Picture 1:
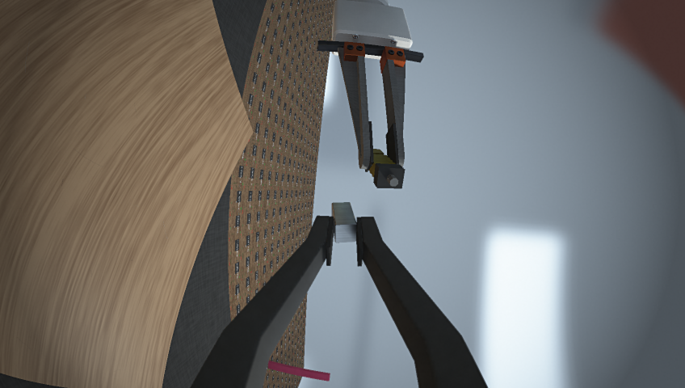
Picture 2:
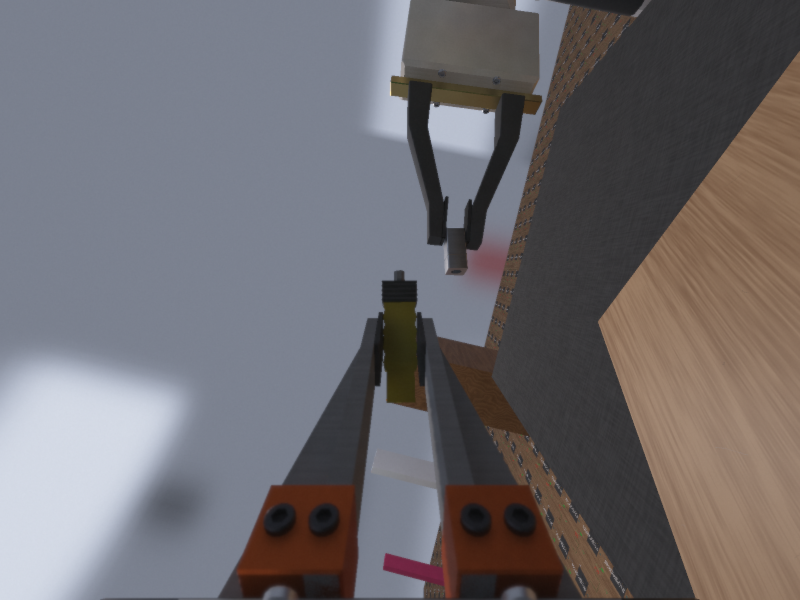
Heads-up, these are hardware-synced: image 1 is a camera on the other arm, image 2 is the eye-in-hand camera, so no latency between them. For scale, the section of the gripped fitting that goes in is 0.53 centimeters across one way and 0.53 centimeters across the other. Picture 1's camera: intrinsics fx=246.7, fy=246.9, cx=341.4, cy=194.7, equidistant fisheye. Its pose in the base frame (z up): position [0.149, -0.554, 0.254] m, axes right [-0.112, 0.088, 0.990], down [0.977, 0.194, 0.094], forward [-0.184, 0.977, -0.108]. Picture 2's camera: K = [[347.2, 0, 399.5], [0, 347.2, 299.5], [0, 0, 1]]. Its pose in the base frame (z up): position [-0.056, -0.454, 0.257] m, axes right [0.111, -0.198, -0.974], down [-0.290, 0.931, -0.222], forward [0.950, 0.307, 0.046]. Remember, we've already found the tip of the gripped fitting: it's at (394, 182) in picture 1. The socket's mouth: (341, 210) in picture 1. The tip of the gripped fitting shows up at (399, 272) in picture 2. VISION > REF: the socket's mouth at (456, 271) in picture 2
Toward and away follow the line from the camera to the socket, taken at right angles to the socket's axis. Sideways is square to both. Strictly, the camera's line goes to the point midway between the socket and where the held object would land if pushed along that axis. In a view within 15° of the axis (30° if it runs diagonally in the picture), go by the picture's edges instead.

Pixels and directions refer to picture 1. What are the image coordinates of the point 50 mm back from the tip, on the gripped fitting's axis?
(374, 159)
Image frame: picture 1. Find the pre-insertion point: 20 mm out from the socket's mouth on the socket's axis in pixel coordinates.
(337, 196)
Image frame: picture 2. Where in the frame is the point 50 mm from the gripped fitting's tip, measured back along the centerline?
(400, 374)
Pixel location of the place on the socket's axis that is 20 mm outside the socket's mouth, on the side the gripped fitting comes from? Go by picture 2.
(458, 307)
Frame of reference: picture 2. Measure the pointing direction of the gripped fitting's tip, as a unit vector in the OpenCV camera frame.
[-0.01, -0.96, 0.29]
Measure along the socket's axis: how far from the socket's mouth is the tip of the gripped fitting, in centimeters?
0.59 cm
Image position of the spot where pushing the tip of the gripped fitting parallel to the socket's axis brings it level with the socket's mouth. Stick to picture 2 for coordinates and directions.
(399, 261)
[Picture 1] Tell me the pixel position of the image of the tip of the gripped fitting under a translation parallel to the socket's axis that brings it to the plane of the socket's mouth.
(397, 186)
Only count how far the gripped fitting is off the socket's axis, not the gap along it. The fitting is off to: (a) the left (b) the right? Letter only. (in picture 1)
b
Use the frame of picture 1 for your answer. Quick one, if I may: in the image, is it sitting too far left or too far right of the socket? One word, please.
right
